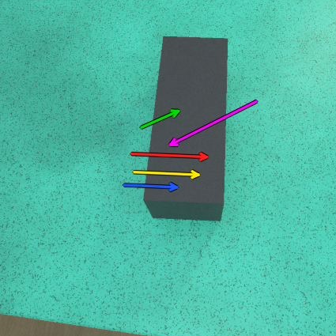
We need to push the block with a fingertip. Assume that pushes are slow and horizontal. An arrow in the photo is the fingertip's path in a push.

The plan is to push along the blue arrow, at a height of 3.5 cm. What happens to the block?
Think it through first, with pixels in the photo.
The push goes from [124, 185] to [176, 187].
In the photo, it goes mostly right.
The center of mass is at [191, 126]. Projected to the push's height, it's at [190, 120].
The push's line passes below the center of mass.
Pushing right, below the center of mass, turns it counterclockwise.
Answer: It slides, and turns counterclockwise by about 15° (seen from above).
